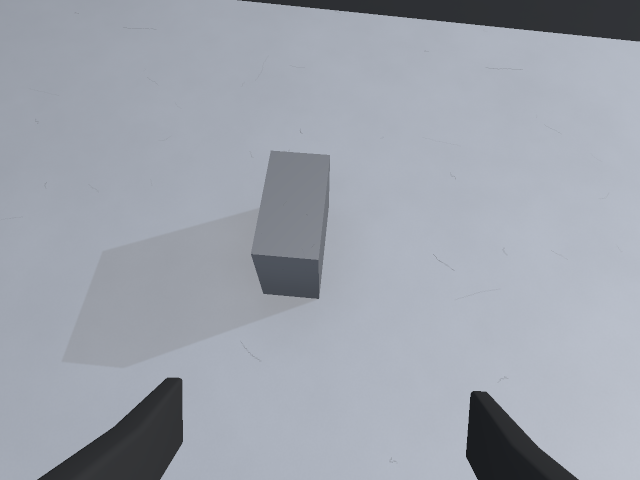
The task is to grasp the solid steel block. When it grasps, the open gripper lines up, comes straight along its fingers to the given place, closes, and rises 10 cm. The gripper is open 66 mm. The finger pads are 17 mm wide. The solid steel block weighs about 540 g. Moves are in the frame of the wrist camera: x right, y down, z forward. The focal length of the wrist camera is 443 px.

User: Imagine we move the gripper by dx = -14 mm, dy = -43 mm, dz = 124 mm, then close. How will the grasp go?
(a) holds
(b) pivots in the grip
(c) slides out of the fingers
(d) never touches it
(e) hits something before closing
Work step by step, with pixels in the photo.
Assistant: Open fingertips: (230, 233) and (358, 238)
Their height above the table: 10 mm
Way in: clear.
The fingers overlap it by 45 mm from their tips.
Width at the pads: 28 mm
Once gripped, the pads press on it head-on.
Weight: about 540 g
Center of mass: (295, 226)
The pads can hold that.
Answer: a
